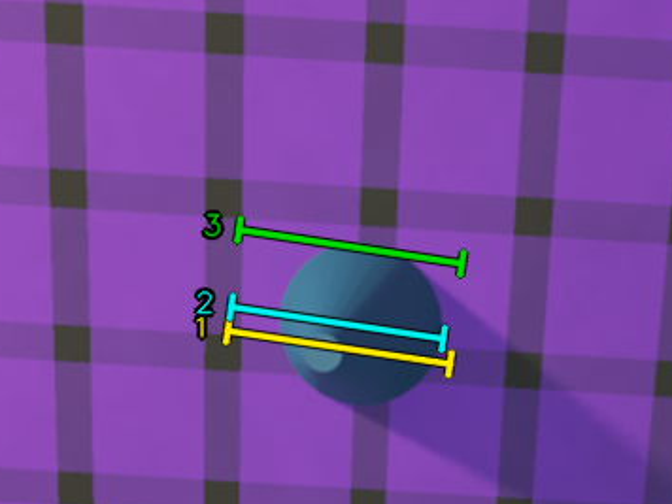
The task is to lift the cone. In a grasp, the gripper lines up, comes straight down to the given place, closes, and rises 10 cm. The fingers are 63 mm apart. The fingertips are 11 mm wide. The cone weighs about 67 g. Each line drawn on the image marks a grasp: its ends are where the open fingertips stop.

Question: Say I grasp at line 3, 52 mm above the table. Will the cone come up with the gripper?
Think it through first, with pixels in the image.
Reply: Open fingertips: (239, 229) and (461, 263)
Way in: clear.
Between the pads: nothing. They close 9 mm to the side of it.
Answer: No
